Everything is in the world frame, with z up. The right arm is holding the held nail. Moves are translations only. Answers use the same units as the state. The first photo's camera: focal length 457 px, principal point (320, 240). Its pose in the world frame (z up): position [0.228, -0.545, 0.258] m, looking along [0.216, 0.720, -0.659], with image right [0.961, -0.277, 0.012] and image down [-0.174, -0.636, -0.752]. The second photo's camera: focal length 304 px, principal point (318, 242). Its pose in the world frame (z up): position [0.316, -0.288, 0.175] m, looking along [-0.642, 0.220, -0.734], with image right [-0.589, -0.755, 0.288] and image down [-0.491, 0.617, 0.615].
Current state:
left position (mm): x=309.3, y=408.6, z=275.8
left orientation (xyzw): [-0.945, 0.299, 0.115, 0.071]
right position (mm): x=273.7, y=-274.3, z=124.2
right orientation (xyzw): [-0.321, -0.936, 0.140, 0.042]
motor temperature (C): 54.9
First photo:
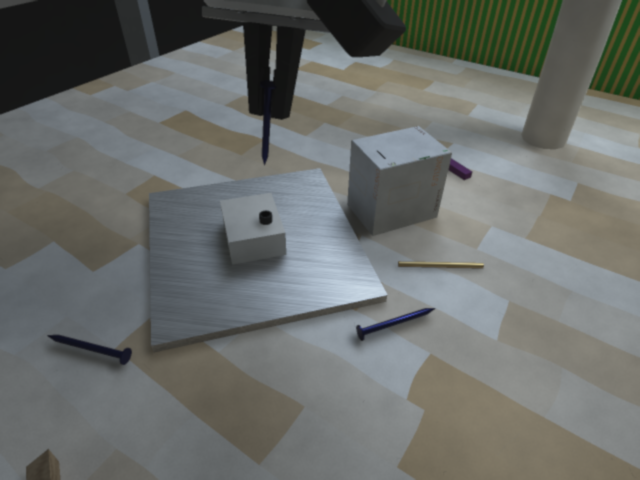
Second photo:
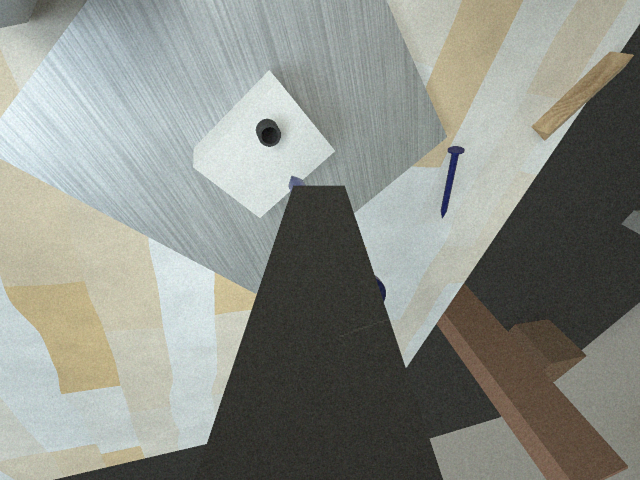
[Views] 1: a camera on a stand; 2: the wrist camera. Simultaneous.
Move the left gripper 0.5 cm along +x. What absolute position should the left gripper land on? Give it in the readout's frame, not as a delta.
x=314.3, y=408.6, z=275.8
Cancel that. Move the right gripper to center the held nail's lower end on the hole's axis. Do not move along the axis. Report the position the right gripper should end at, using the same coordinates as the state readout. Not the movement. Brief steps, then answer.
Now at x=273.7, y=-274.3, z=124.2
Move by x=-2.0, y=1.5, z=0.0
x: 273.7 - 2.0 = 271.7
y: -274.3 + 1.5 = -272.8
z: 124.2 + 0.0 = 124.2
Answer: x=271.7, y=-272.8, z=124.2
